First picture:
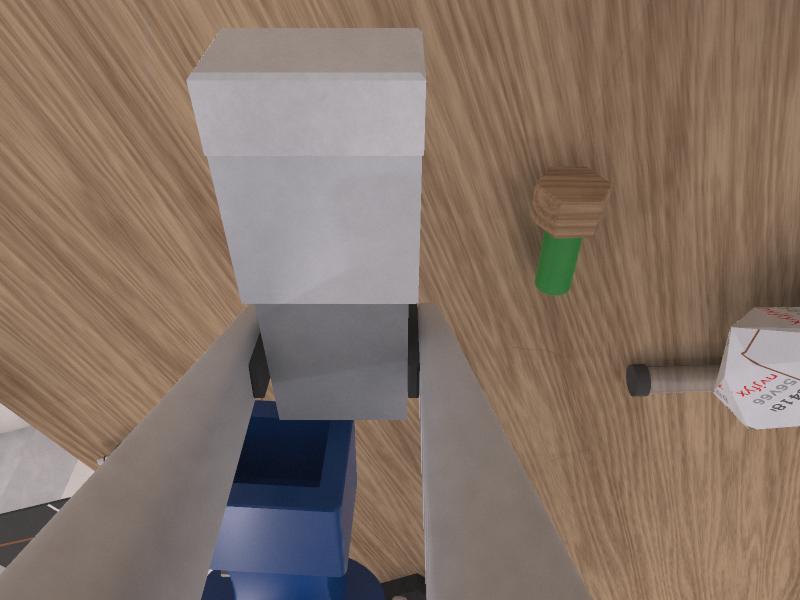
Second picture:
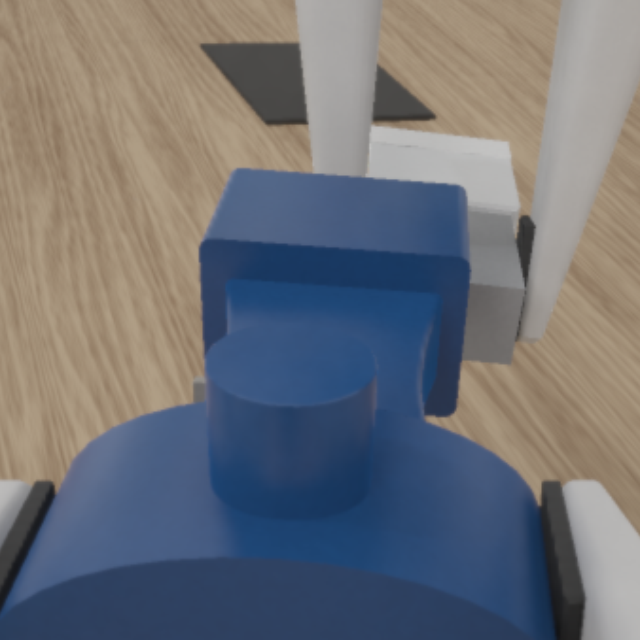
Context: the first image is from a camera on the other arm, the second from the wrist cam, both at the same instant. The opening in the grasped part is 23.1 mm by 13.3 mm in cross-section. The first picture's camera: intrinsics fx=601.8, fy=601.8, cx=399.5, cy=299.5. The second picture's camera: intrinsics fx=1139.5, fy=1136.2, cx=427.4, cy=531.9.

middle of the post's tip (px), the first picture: (345, 392)
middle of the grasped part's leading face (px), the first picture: (258, 448)
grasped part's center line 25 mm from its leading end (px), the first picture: (274, 522)
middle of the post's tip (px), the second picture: (442, 320)
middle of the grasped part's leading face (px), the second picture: (346, 252)
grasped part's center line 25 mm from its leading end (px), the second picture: (332, 337)
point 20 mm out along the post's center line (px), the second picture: (446, 389)
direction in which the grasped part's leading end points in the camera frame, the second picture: [0.01, -0.60, 0.80]
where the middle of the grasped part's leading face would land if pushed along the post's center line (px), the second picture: (347, 243)
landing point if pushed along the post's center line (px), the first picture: (255, 438)

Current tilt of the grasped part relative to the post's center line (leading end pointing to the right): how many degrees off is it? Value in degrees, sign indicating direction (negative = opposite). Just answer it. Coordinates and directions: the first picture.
+1

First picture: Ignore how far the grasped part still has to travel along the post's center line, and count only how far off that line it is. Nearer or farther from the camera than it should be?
nearer

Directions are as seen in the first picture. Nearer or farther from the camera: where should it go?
farther

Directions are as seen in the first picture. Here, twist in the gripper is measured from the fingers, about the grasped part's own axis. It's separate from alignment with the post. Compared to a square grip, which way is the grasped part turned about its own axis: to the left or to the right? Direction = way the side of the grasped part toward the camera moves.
right

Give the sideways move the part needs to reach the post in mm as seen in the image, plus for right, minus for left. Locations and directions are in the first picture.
+17 mm

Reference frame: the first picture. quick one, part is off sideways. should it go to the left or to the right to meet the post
to the right

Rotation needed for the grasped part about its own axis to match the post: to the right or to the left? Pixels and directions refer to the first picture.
right
